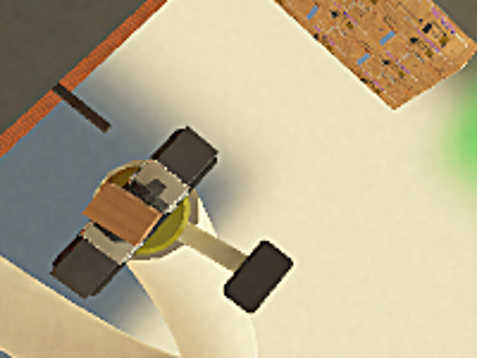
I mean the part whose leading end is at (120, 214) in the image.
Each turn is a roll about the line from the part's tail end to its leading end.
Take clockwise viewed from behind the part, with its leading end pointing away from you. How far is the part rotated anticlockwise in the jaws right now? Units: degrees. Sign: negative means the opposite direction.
-6

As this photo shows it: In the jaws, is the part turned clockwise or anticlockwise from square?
anticlockwise

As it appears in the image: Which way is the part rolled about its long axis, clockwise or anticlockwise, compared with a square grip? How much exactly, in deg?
anticlockwise, 6°
